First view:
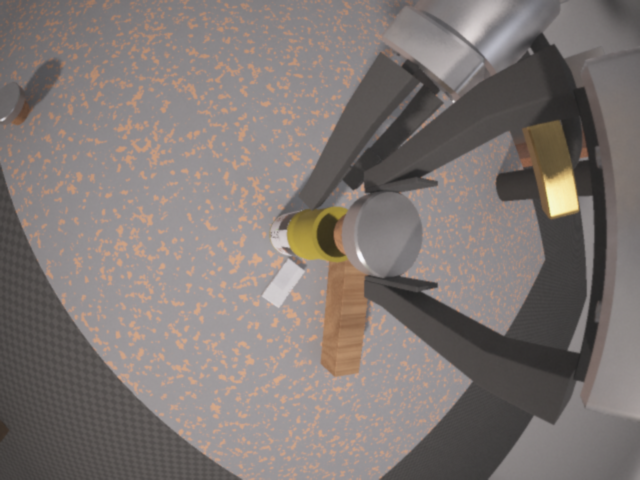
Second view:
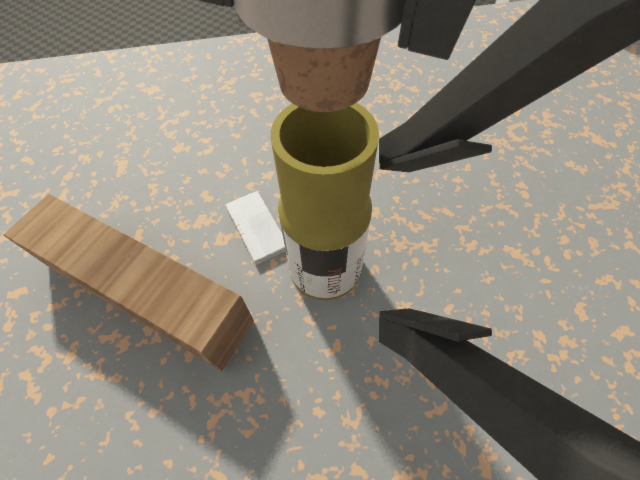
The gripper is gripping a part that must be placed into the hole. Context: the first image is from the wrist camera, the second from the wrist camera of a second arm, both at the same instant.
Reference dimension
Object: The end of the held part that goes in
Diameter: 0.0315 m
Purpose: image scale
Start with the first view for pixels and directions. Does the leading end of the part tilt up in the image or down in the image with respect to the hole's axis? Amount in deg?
0 degrees
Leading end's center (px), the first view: (353, 234)
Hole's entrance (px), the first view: (337, 234)
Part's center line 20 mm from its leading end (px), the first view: (372, 234)
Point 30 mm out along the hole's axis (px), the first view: (361, 234)
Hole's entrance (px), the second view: (324, 132)
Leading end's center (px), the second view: (324, 80)
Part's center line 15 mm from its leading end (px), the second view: (323, 32)
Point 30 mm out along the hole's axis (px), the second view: (324, 52)
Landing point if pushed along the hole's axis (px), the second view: (324, 132)
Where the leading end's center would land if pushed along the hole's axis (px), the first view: (337, 234)
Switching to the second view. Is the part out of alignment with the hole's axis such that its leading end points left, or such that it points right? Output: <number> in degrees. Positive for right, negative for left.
0
